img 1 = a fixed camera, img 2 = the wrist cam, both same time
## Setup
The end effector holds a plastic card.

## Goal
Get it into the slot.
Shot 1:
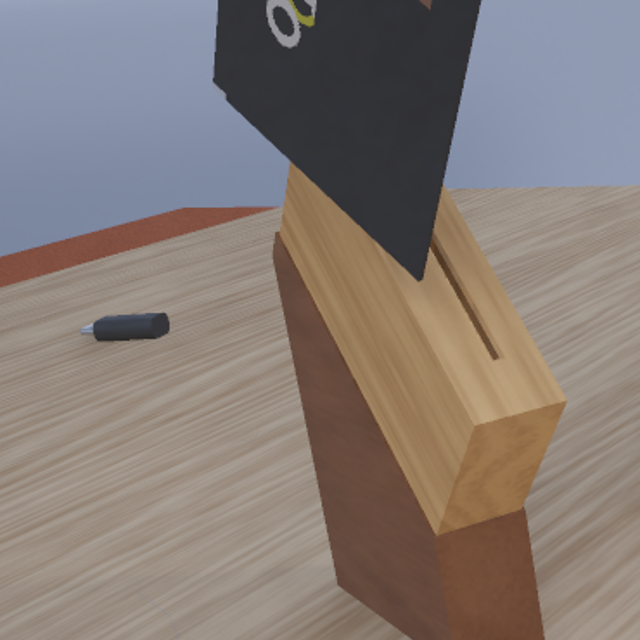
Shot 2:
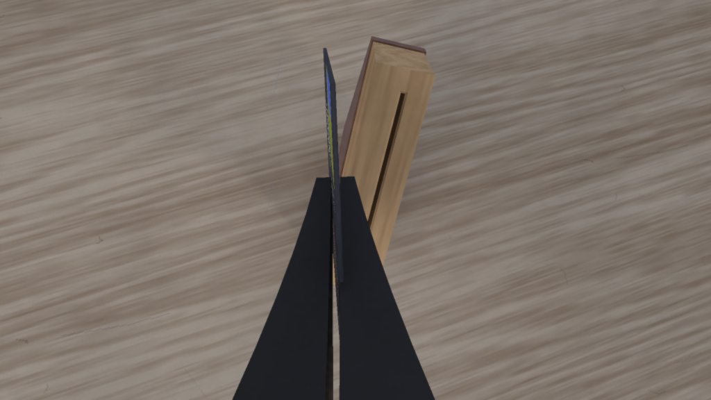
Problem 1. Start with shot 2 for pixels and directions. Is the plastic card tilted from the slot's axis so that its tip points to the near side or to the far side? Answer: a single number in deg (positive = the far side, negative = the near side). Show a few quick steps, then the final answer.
Tip at [329, 144]
50 mm back along its center line: [333, 191]
If it were straight, that would be at [319, 214]
The difference has a component of 22.6 px to the near side
At about 4.27 px/mm, that's 22.6 / 4.27 = 5.3 mm
Its rear end leans asin(5.3 / 50) = 6° that way, so its tip points to the far side
Final answer: 6
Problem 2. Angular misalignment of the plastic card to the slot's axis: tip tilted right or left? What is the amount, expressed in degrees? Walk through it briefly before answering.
Tip at [329, 144]
50 mm back along its center line: [333, 191]
If it were straight, that would be at [319, 214]
The difference has a component of 14.2 px right
At about 4.62 px/mm, that's 14.2 / 4.62 = 3.1 mm
Its rear end leans asin(3.1 / 50) = 4° that way, so its tip points left
Final answer: 4° left
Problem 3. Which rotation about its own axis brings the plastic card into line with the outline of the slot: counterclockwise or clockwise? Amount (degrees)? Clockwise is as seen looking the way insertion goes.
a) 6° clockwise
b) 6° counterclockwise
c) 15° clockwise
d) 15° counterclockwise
c
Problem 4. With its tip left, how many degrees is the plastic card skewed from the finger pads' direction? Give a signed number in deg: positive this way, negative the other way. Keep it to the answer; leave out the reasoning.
3
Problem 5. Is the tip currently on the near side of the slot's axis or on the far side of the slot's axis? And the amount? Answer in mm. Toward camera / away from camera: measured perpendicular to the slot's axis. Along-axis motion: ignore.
13.4 mm to the near side
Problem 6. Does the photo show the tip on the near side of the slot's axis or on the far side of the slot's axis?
Near side
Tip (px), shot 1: [314, 182]
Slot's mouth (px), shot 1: [429, 236]
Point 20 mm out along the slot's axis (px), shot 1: [450, 156]
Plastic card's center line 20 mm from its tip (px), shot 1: [327, 83]
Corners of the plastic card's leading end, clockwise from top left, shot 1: [217, 93], [222, 92], [417, 275], [412, 277]
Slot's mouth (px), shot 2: [380, 179]
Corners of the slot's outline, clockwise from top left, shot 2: [400, 96], [404, 97], [363, 255], [359, 254]
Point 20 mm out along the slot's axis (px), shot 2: [383, 205]
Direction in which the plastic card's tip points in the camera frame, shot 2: [-0.06, -0.28, 0.96]
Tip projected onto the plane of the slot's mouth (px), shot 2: [330, 136]
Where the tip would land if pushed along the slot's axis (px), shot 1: [309, 212]
